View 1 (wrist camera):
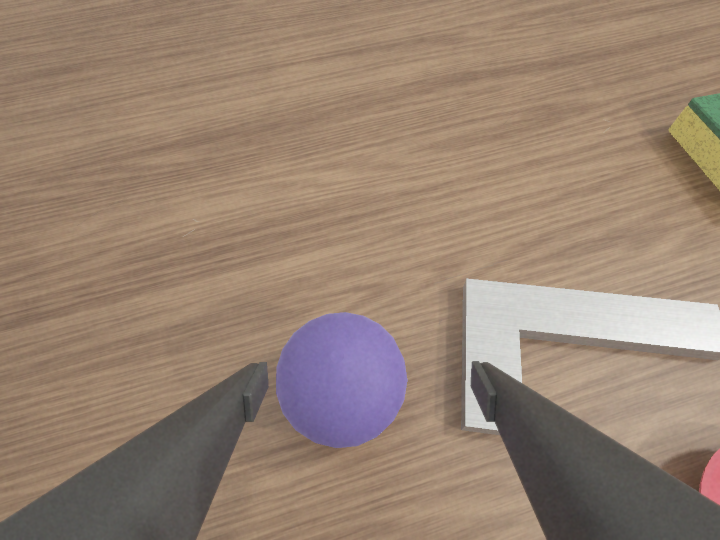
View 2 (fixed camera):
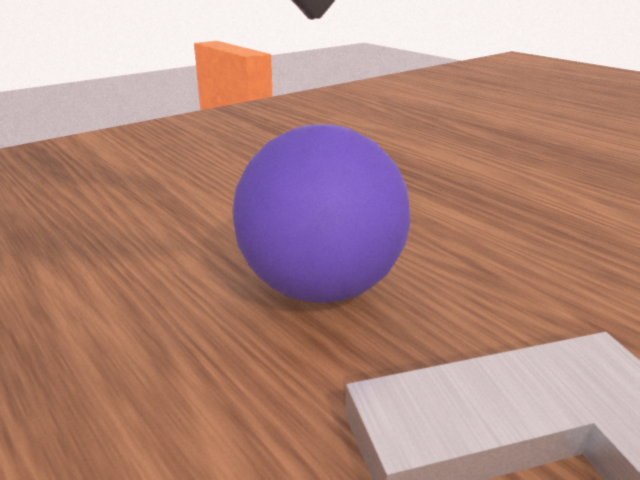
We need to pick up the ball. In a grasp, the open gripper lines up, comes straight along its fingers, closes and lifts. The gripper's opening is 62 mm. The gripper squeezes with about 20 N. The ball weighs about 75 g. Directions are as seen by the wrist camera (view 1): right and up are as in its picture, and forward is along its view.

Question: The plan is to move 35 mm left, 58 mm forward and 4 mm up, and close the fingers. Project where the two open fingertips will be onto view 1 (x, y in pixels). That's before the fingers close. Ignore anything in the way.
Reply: (217, 331) and (356, 331)

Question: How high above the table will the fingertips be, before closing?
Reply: 56 mm

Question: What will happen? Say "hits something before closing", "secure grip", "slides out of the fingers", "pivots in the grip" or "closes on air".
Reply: hits something before closing

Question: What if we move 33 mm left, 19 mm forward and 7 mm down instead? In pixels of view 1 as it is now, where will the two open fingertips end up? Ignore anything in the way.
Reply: (184, 382) and (360, 381)

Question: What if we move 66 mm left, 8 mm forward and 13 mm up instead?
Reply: (72, 327) and (261, 326)

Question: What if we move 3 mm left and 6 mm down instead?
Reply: (257, 392) and (460, 392)

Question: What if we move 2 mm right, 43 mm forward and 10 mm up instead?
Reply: (294, 324) and (446, 323)
